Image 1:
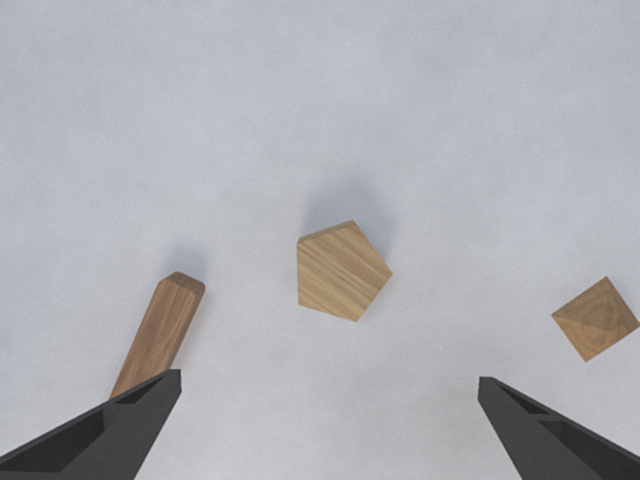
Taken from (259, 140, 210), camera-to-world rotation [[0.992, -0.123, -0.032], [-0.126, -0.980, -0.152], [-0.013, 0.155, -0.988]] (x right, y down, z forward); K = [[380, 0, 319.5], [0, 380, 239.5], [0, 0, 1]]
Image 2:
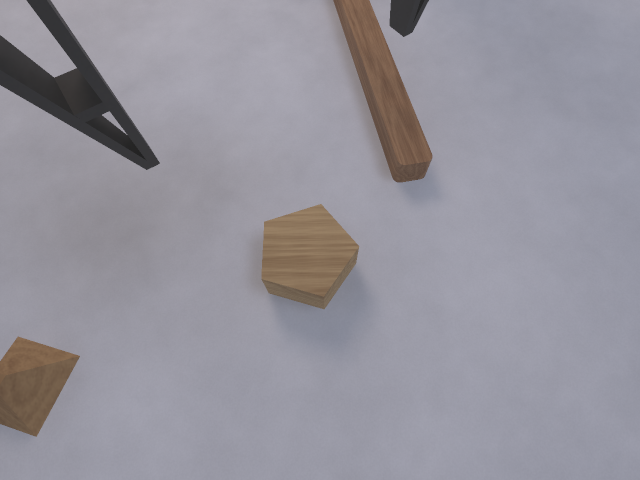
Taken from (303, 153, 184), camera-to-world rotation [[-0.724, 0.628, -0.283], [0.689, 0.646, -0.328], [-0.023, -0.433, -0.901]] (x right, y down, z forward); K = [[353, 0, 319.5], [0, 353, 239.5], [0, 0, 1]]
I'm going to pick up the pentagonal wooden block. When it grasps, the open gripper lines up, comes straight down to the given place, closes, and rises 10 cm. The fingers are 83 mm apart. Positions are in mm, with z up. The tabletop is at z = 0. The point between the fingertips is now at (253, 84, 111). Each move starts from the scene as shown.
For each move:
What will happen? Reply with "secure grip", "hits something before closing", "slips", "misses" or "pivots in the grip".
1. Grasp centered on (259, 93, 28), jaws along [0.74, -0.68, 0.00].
misses
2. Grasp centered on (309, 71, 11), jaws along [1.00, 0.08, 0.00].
hits something before closing
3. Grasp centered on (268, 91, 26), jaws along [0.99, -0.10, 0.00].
misses
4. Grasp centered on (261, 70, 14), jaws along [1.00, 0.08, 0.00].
slips
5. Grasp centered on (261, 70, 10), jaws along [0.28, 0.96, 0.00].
hits something before closing
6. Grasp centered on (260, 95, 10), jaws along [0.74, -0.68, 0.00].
secure grip
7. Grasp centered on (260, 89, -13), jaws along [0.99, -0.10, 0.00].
hits something before closing
